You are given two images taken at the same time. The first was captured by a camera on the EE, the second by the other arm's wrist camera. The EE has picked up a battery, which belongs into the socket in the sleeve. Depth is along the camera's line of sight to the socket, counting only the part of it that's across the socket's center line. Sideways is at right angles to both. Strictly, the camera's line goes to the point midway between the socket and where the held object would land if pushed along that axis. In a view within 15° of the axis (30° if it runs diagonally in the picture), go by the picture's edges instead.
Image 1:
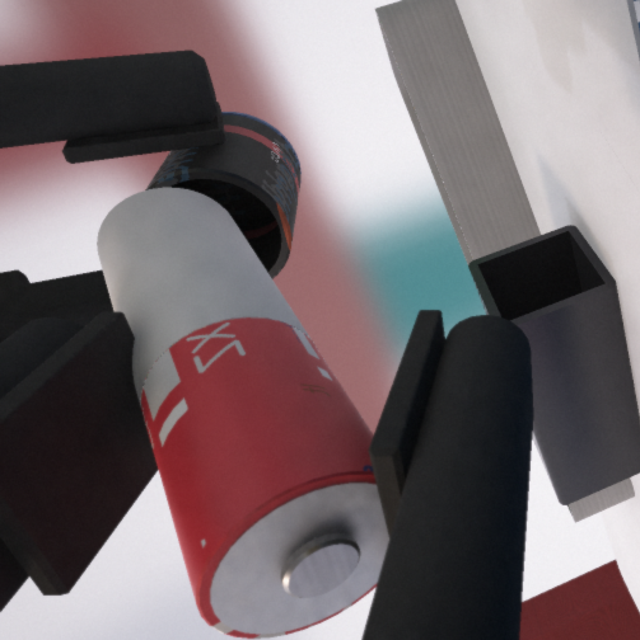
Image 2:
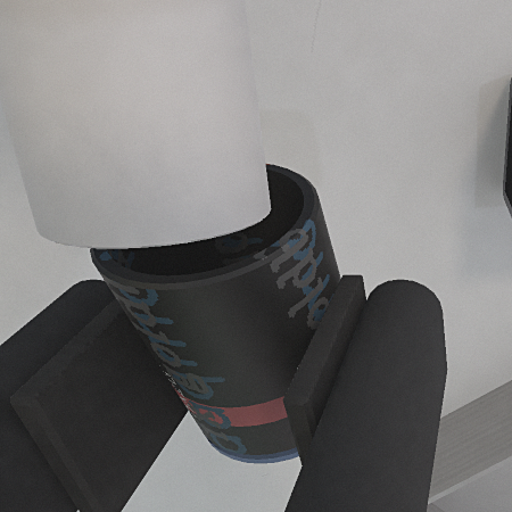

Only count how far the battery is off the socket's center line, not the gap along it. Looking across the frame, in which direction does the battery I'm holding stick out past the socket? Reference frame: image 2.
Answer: To the left.

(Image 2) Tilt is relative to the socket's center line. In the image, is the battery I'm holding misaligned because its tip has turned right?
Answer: No

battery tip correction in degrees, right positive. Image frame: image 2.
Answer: 13

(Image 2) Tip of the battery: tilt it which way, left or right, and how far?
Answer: 13° to the right

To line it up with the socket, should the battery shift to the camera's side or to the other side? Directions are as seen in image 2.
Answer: the other side

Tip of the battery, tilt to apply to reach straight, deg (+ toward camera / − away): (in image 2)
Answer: -15°

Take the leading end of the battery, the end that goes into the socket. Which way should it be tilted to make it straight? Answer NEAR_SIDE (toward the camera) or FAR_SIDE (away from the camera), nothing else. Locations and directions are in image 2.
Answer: FAR_SIDE
